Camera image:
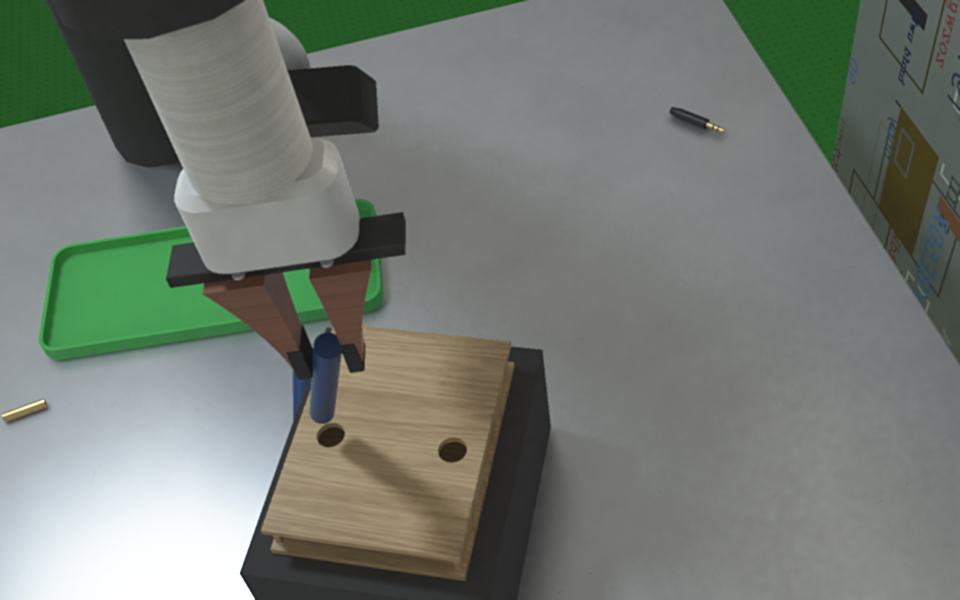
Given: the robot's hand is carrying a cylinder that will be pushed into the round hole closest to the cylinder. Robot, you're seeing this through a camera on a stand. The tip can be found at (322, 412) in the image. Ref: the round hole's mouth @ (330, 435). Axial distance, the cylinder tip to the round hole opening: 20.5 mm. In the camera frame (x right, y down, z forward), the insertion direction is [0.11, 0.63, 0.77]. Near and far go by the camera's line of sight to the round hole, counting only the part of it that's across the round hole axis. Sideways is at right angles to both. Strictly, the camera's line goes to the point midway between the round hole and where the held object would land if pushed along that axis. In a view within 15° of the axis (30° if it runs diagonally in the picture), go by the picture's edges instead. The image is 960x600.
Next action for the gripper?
Swing the cylinder's top 8° to the left and 20° further from the camera, pivoting on its tip. Then guide it straight in.

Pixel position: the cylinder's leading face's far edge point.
(318, 400)

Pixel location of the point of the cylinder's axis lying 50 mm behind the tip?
(325, 375)

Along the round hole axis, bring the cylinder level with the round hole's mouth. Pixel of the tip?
(330, 435)

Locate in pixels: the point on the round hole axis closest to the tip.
(321, 411)
